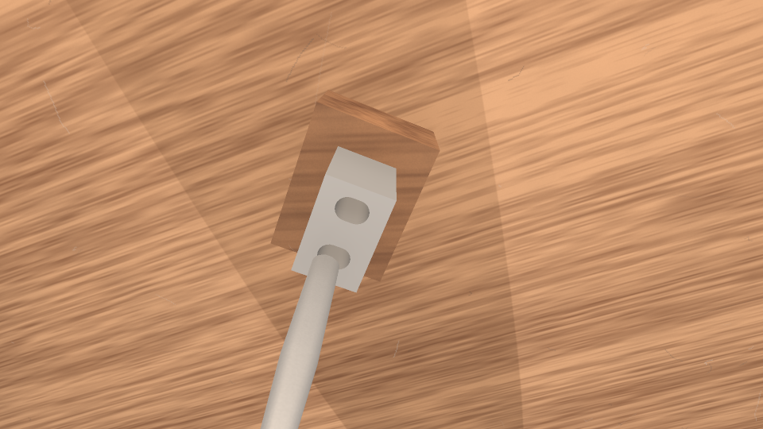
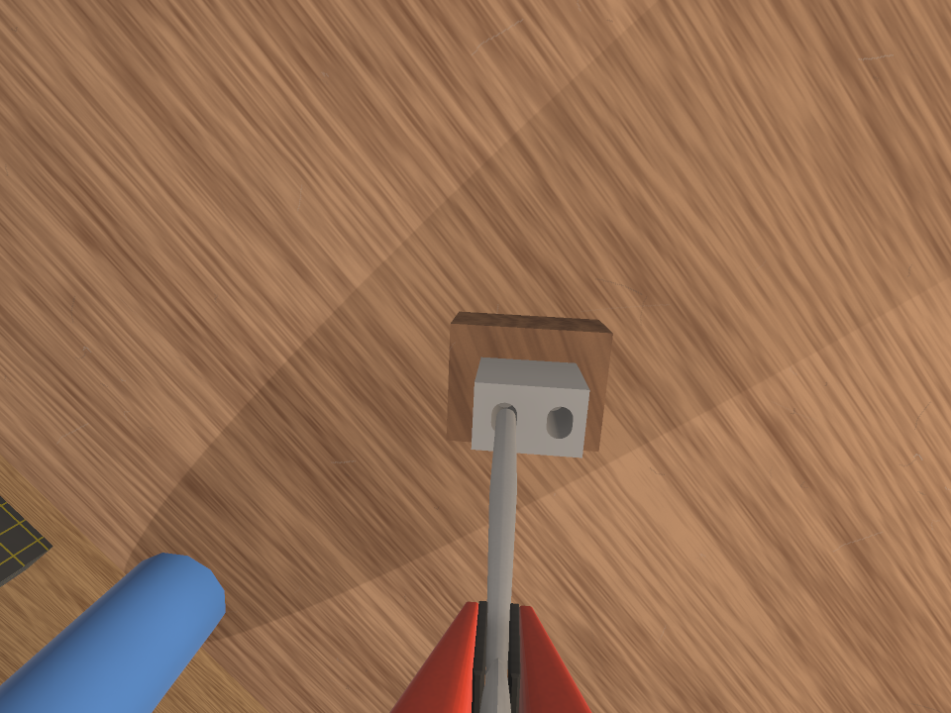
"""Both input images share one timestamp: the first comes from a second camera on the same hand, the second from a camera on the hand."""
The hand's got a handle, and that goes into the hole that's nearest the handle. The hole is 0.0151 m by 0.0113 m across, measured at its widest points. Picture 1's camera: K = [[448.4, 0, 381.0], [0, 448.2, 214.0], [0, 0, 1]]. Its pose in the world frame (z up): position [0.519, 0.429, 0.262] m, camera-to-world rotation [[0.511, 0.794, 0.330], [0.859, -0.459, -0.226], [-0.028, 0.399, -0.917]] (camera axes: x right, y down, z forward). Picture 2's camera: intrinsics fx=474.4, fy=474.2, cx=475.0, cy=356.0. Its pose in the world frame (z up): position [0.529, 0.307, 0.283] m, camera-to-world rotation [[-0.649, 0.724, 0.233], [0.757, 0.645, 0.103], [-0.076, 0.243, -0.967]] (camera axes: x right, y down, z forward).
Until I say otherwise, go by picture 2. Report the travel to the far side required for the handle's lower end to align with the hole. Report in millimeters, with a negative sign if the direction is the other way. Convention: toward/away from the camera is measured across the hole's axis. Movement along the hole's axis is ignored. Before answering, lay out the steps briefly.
Picture 2: leading end at [505, 418], hole at [504, 418]
Picture 1: leading end at [327, 260], hole at [333, 257]
Let g be the gap along the axis, d the offset away from picture 2's camera, and s the offset to the right in picture 2
s ≈ 0.8 mm
In picture 2 it looks -0.2 mm out along the axis: 0.37 g + 0.93 d = -0.2
In picture 1 it looks 2.0 mm out along the axis: 0.5 g + 0.07 d - 0.86 s = 2.0
Solving: g = 5.7 mm, d = -2.5 mm
So: 2.5
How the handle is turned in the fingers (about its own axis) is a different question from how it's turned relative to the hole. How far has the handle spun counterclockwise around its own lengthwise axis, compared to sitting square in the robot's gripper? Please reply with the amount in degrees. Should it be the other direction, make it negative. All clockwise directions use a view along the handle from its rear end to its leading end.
-1
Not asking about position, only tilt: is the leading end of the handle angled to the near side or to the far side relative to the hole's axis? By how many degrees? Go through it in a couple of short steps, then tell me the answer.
If it were straight, the handle would be seen about 22° from end-on
It's seen about 22° from end-on
Its rear end leans 22 - 22 = 0°
So: 0°
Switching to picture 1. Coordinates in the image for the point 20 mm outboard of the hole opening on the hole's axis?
[327, 280]
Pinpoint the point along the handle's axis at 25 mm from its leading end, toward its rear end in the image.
[317, 292]
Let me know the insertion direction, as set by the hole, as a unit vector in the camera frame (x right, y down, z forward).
[0.03, -0.40, 0.92]
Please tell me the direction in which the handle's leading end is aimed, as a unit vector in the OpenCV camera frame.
[0.03, -0.40, 0.92]
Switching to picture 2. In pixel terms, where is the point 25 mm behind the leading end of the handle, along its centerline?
[505, 442]
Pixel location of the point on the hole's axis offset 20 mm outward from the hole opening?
[503, 437]
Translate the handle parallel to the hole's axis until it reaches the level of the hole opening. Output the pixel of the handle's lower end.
[506, 413]
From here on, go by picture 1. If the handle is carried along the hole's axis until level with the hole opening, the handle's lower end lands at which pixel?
[328, 253]
